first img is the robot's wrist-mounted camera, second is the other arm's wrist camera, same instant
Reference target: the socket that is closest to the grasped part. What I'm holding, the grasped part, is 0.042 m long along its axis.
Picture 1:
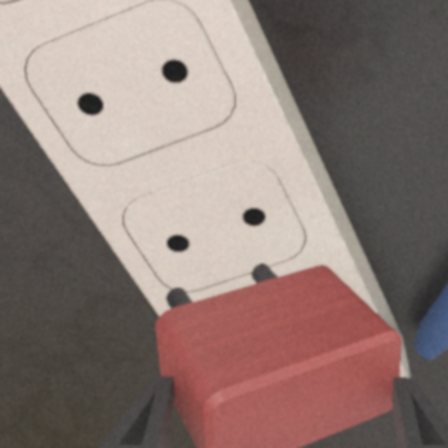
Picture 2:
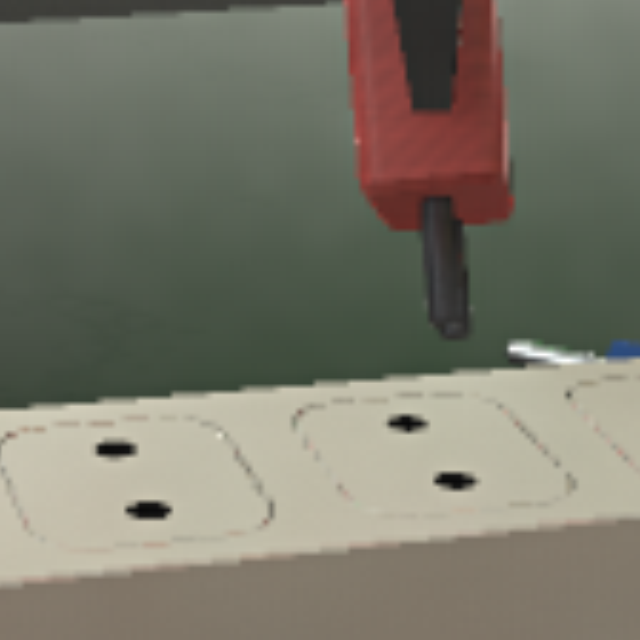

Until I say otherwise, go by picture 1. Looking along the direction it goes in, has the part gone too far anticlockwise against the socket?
No

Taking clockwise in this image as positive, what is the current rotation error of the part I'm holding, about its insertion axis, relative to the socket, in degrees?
+23°

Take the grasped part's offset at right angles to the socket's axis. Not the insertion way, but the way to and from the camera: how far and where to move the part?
2 mm closer to the camera

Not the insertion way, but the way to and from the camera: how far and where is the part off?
2 mm too far from the camera

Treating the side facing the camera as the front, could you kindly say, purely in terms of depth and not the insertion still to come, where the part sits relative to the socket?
Behind it

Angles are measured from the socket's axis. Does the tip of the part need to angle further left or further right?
Further right

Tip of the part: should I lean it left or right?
Right.

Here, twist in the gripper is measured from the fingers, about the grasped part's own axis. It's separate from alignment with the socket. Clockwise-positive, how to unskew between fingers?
+2°

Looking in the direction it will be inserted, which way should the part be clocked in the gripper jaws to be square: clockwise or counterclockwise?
Clockwise

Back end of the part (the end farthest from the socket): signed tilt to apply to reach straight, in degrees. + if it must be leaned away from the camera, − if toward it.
12°

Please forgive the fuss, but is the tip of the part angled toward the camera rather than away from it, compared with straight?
No

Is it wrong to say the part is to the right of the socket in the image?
No

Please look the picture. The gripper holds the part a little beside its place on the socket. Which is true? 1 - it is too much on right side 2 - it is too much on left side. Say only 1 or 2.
1
